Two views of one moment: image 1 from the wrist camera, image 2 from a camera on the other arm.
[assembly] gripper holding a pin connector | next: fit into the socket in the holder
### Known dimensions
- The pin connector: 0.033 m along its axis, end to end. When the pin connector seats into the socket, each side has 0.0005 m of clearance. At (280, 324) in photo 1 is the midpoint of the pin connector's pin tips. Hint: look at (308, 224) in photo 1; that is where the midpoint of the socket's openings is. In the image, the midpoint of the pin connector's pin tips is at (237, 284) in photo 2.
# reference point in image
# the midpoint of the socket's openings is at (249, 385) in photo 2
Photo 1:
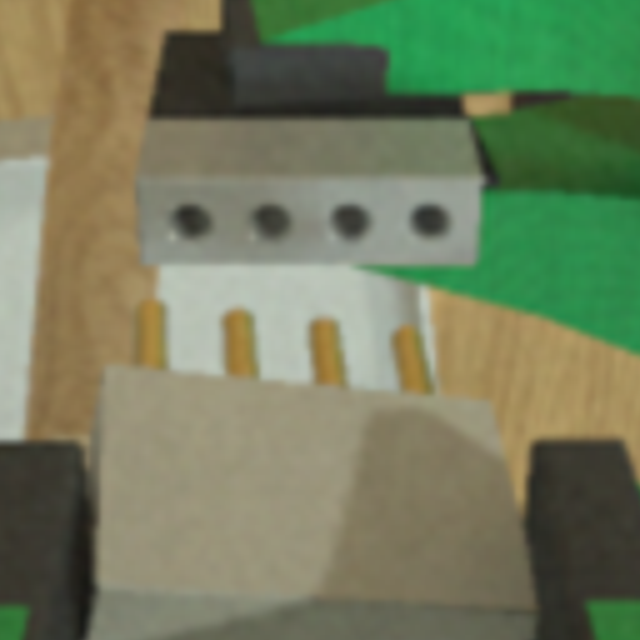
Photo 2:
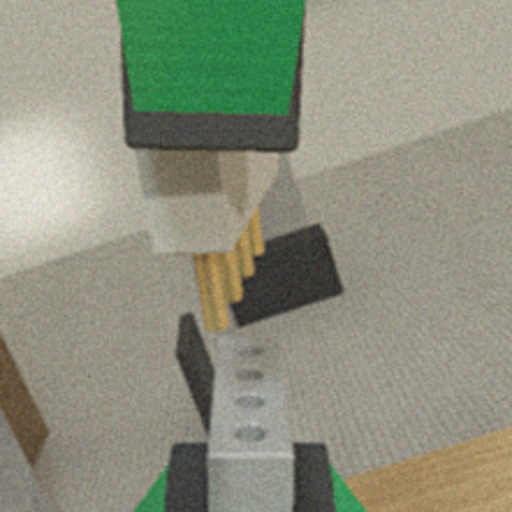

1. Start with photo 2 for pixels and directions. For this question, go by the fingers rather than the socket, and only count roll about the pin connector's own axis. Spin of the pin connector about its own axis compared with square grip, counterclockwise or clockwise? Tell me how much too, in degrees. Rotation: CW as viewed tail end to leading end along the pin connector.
13° clockwise
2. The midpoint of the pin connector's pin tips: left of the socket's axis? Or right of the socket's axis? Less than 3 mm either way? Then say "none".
none
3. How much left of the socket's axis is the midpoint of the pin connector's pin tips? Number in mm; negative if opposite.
1.7
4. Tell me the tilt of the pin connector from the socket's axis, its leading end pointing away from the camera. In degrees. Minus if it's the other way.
5
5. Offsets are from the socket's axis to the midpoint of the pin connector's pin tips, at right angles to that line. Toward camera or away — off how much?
2.6 mm away from the camera.
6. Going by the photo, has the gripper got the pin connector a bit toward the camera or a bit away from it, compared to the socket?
A bit away from the camera, 2.6 mm.
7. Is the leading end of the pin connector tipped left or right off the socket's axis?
right
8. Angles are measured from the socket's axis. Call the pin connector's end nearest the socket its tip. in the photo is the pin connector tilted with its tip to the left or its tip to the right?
right
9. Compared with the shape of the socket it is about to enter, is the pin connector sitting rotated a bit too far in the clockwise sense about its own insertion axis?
Yes
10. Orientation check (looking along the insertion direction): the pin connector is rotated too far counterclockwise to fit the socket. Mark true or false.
False
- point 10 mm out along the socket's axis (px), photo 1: (309, 281)
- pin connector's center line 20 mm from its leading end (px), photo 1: (299, 497)
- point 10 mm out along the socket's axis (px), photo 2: (249, 321)
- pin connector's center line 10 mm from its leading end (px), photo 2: (228, 217)
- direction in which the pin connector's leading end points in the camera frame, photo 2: [0.12, 0.91, 0.39]
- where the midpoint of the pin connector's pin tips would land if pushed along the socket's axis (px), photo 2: (238, 376)
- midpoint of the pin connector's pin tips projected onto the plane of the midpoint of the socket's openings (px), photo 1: (282, 238)
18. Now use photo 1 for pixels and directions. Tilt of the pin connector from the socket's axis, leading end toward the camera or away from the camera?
toward
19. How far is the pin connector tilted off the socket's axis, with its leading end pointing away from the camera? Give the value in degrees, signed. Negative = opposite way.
-7
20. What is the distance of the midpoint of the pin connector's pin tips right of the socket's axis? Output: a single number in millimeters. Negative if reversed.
-2.6
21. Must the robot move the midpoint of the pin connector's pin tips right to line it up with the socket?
yes
